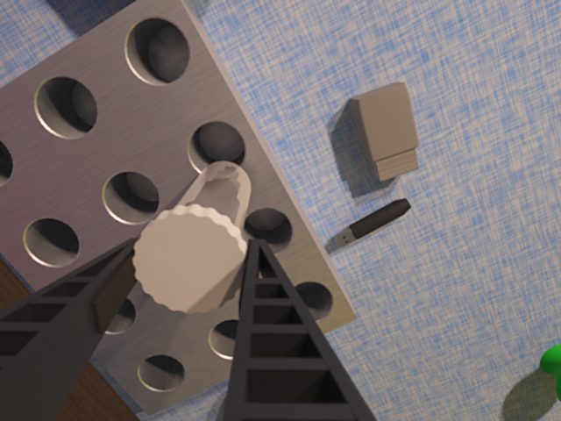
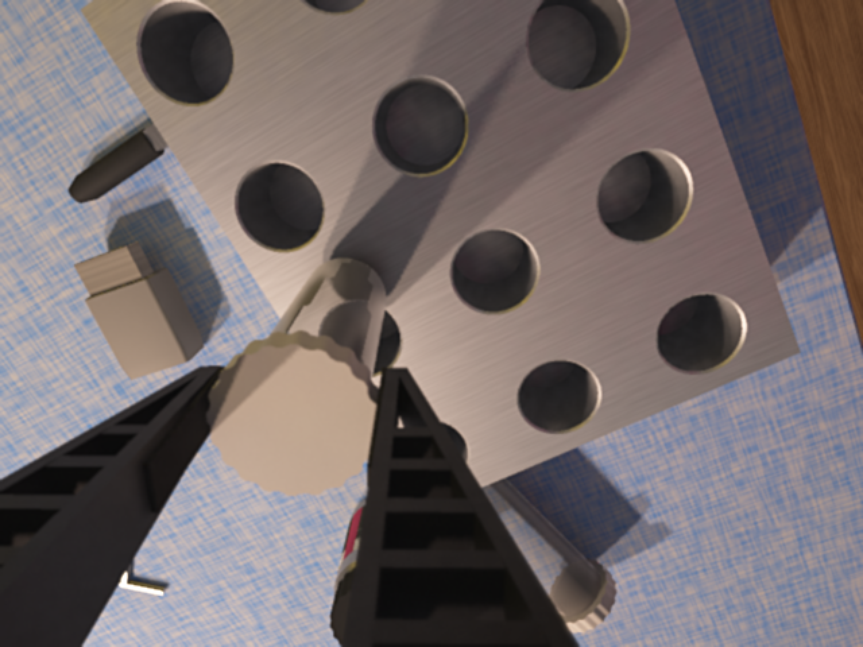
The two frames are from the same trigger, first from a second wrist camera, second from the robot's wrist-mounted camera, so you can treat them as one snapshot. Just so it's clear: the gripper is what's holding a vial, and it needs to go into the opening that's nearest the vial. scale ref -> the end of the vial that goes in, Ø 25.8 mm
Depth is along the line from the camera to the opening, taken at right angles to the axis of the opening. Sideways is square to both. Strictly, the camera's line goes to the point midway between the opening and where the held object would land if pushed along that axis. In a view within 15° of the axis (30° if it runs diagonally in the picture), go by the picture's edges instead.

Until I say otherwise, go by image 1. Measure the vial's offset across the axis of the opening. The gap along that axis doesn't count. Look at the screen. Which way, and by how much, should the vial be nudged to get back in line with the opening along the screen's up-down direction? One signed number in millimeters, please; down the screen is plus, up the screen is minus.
-16.7 mm
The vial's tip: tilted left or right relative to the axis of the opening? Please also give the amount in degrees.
right, 2 degrees
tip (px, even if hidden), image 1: (224, 186)
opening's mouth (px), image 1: (216, 150)
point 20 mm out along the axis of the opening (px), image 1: (212, 159)
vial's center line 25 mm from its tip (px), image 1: (217, 203)
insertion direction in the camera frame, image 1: [-0.04, -0.35, 0.94]
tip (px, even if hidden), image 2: (345, 297)
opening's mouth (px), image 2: (360, 339)
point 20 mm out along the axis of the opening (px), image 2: (351, 363)
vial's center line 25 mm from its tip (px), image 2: (334, 323)
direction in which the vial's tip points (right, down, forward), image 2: [0.00, -0.34, 0.94]
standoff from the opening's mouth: 5.6 mm
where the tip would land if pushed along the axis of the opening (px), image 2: (348, 292)
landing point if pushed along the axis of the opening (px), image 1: (225, 183)
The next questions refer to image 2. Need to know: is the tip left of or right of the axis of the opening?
left
